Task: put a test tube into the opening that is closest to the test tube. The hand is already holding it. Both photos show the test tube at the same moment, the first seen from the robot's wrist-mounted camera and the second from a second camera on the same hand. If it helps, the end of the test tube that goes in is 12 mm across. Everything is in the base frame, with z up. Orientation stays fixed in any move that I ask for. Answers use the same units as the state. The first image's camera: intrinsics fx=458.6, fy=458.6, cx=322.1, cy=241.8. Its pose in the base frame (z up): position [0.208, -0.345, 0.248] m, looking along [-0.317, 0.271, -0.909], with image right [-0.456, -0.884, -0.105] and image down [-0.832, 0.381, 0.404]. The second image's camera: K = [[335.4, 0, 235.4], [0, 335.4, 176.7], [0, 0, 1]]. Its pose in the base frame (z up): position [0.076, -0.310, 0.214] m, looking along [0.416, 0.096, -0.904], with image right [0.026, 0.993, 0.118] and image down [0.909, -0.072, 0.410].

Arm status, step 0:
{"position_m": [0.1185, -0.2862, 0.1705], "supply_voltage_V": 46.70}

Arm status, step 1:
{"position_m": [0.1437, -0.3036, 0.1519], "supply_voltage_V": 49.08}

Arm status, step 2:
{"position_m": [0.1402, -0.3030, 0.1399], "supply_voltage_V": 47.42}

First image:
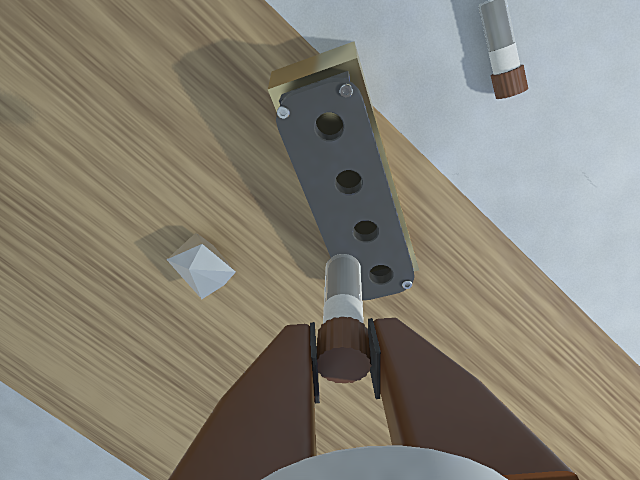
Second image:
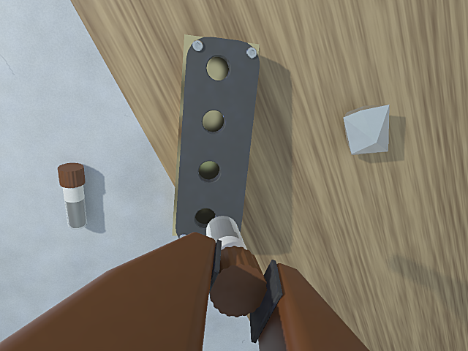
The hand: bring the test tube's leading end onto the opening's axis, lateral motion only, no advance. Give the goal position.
[0.1358, -0.3027, 0.1392]
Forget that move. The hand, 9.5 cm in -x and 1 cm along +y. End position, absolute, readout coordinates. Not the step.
[0.0452, -0.2930, 0.1399]
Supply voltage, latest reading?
47.42 V
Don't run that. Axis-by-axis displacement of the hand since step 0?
[0.0217, -0.0168, -0.0306]
